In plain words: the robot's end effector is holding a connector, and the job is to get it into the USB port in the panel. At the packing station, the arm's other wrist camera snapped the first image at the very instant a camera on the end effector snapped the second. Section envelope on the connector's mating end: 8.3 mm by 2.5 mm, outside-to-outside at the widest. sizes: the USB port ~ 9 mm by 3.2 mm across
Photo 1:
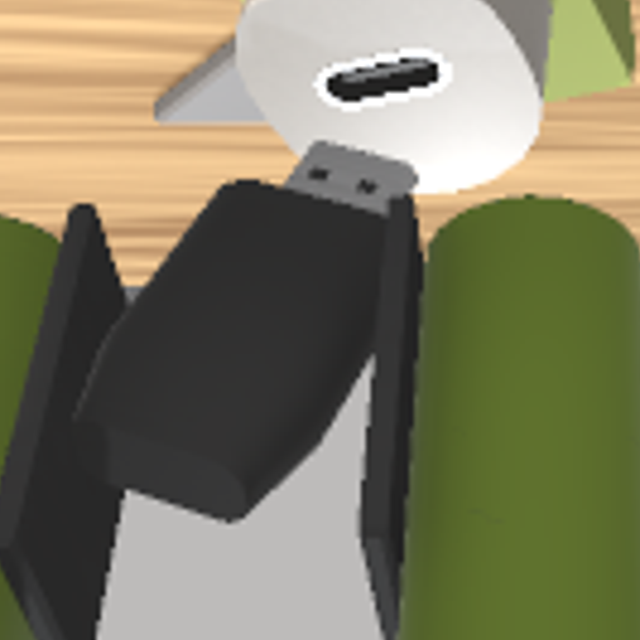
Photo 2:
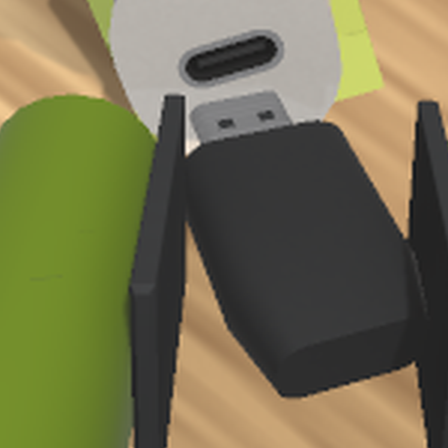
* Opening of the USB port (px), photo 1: (383, 79)
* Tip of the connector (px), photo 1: (365, 162)
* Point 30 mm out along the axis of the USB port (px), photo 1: (310, 450)
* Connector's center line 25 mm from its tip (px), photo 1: (177, 441)
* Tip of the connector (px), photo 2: (233, 106)
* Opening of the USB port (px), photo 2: (231, 59)
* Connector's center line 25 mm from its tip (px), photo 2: (342, 332)
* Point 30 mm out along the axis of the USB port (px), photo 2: (241, 282)
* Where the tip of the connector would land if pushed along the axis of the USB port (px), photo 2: (231, 59)
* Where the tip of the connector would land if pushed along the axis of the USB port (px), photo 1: (382, 78)
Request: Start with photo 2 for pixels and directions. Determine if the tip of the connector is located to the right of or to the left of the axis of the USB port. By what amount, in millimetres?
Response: 0.0 mm
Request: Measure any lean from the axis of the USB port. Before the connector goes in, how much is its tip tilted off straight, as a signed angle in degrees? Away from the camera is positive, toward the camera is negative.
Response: -8.2°
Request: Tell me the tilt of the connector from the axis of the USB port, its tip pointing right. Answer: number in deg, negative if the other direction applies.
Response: -16.1
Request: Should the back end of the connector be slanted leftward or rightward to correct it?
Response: It should be slanted leftward.
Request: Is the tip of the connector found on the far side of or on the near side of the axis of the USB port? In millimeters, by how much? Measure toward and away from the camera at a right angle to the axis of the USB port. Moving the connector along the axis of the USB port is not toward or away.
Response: Far side, 0.1 mm
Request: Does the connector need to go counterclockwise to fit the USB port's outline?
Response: Yes
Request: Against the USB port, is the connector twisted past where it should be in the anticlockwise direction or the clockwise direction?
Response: clockwise
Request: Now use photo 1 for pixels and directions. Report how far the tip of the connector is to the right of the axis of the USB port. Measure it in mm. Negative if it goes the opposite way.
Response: -0.1
